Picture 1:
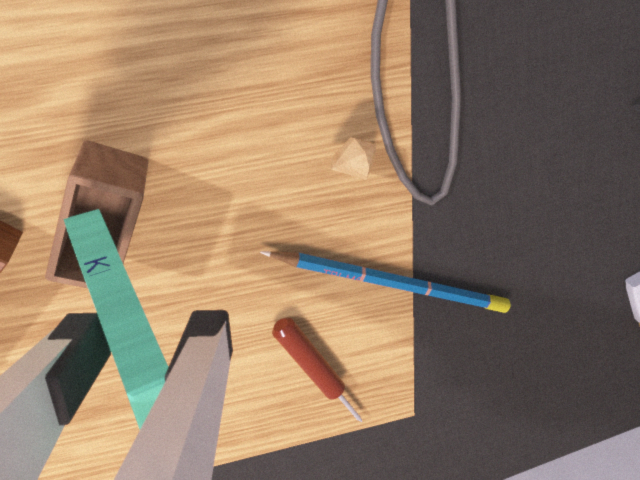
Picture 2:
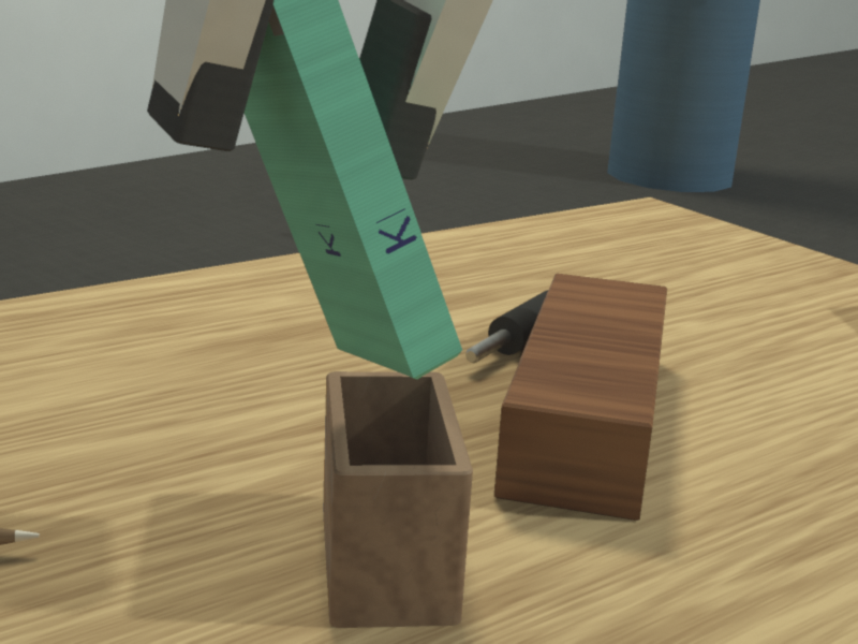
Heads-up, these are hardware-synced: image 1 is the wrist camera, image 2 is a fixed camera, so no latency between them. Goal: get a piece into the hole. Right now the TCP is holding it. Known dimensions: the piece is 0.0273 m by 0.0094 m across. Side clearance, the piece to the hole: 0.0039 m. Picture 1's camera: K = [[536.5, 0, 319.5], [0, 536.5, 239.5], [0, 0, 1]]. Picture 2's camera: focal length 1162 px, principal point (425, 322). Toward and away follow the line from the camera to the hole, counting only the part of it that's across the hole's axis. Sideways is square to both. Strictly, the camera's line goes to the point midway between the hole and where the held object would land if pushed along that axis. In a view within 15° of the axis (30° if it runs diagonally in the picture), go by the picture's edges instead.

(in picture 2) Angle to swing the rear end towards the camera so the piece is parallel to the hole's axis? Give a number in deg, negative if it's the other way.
1
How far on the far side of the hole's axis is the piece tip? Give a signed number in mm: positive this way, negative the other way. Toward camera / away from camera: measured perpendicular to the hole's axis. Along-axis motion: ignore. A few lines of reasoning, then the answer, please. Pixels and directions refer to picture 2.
Picture 2: tip at (398, 354), hole at (393, 417)
Picture 1: tip at (91, 247), hole at (93, 238)
Let g be the gap along the axis, d the offset away from picture 2's camera, and s the offset to the right in picture 2
s ≈ 0.3 mm
In picture 2 it looks 10.3 mm out along the axis: 0.9 g + 0.43 d = 10.3
In picture 1 it looks 2.7 mm out along the axis: 0.53 g + 0.84 d - 0.09 s = 2.7
Solving: g = 14.2 mm, d = -5.7 mm
Answer: -5.7
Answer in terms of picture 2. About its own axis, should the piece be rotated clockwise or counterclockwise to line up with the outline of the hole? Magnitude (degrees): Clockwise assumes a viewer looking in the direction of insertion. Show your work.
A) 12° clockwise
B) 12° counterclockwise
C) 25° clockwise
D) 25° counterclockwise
Across its tip, its midline runs from (379, 364) to (417, 343)
Matched to the hole, that would run from (376, 362) to (420, 346)
So it's rolled about 25° counterclockwise
Answer: C
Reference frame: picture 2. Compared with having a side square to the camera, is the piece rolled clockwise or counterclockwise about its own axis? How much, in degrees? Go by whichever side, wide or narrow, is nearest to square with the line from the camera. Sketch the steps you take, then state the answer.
Across its tip, its midline runs from (379, 364) to (417, 343)
Square to the camera, that would run from (376, 362) to (420, 346)
So it's rolled about 22° counterclockwise
Answer: 22° counterclockwise
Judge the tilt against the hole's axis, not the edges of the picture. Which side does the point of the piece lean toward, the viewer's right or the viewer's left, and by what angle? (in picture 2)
The viewer's right, 22°
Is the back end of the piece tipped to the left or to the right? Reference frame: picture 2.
left
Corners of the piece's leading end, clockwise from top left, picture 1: (66, 218), (95, 210), (114, 273), (88, 281)
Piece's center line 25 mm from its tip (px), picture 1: (115, 305)
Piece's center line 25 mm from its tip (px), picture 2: (346, 214)
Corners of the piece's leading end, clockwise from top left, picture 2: (345, 352), (382, 332), (457, 356), (417, 379)
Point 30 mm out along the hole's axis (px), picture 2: (401, 252)
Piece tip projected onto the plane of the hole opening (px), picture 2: (394, 432)
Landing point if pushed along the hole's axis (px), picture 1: (98, 223)
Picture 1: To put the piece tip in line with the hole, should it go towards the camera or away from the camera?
Away
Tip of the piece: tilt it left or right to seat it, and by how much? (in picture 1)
Right by 22°
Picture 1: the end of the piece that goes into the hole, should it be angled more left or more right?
right
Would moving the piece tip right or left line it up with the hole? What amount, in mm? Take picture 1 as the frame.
0.3 mm left
